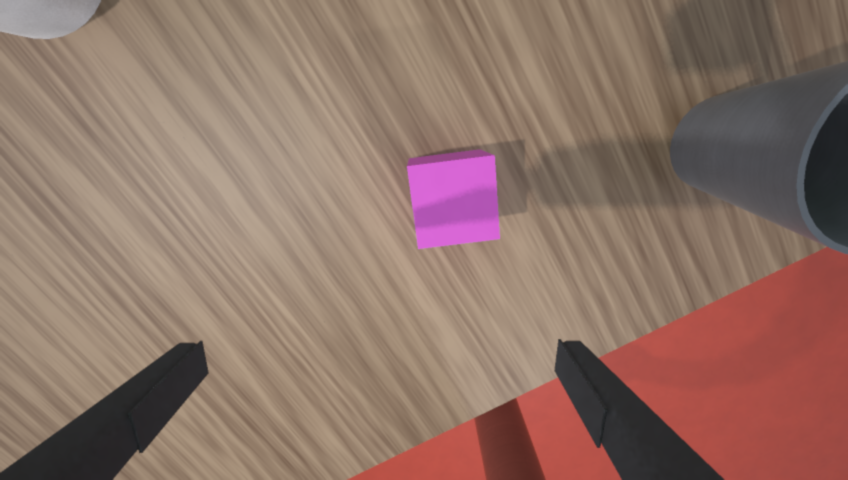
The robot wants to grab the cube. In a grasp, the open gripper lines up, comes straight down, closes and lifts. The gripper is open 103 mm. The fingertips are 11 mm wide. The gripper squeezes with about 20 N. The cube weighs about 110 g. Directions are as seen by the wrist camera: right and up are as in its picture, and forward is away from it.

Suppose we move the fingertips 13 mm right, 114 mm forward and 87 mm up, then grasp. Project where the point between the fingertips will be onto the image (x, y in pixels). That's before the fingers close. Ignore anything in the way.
[425, 151]

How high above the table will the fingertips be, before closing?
30 mm

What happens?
A finger catches its edge, and pushes it aside.
